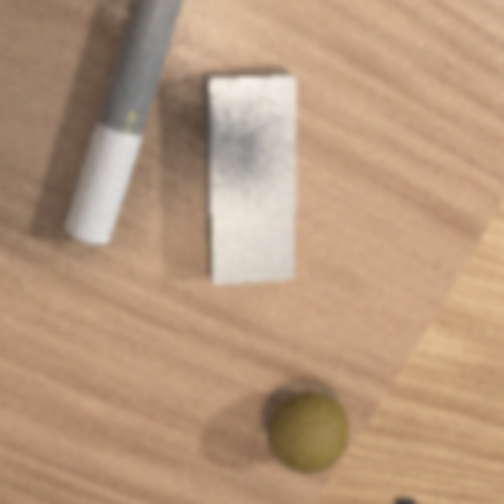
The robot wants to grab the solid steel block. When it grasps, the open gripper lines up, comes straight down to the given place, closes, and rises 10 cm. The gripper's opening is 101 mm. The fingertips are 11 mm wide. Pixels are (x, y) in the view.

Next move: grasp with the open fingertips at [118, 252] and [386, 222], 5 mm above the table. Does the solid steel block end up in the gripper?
Yes.
